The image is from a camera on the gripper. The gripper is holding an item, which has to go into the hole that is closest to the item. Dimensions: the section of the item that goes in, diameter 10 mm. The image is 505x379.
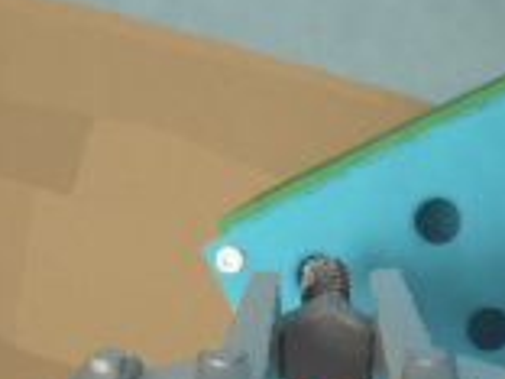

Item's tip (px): (326, 277)
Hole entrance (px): (318, 277)
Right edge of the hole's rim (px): (341, 278)
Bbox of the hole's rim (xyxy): [295, 255, 341, 300]
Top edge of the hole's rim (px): (318, 255)
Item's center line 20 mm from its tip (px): (326, 311)
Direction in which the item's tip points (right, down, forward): [-0.02, -0.30, 0.95]
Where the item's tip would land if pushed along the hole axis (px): (338, 259)

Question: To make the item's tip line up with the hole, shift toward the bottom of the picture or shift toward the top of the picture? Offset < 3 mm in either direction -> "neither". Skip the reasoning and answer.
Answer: Down

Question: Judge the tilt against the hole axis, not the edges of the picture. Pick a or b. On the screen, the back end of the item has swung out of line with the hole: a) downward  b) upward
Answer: a

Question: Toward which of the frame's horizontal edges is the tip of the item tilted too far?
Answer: Toward the top edge

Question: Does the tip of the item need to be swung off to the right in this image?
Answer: Yes.
